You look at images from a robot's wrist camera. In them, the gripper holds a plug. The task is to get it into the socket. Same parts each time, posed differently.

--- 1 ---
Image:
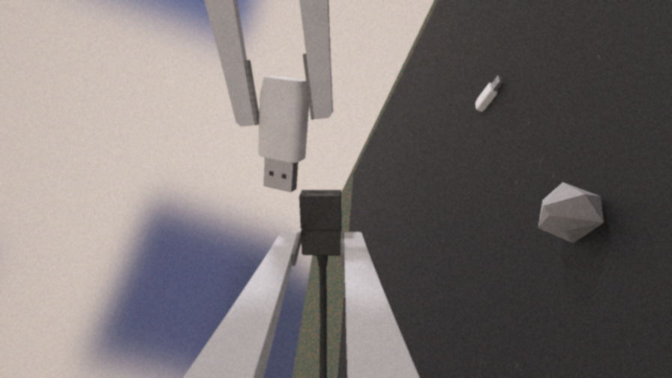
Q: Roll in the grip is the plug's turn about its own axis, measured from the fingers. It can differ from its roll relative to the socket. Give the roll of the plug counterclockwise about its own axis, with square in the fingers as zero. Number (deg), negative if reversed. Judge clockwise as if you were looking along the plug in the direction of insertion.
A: -18

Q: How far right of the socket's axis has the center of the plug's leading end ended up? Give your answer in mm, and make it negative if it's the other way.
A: -15.0

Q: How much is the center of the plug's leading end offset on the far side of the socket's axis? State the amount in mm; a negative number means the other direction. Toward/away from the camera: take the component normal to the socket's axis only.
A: 3.1

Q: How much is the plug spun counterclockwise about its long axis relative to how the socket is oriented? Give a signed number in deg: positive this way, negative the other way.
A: -18
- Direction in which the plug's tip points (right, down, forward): [-0.09, 0.94, 0.32]

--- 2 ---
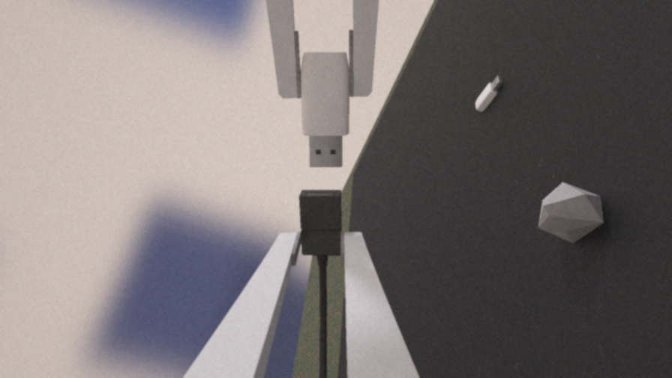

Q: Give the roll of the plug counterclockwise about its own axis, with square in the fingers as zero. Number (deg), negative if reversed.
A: 0

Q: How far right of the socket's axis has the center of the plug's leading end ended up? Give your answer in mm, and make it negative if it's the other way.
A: 2.4

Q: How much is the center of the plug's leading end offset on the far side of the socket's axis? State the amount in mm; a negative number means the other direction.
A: 2.1

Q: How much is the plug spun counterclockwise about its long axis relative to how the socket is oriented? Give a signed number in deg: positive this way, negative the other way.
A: 5
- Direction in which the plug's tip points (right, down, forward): [0.00, 0.96, 0.28]

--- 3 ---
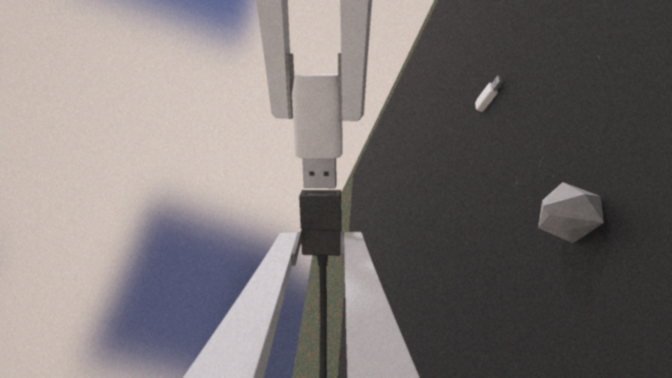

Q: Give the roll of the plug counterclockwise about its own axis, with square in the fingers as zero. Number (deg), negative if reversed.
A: 13

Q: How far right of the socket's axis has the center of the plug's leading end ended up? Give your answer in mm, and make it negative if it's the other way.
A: 0.1

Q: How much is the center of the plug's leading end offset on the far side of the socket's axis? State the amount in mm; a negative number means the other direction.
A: -0.1

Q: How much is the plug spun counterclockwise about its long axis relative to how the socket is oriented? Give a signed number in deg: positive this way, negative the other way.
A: -1
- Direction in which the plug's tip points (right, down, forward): [0.02, 0.95, 0.32]
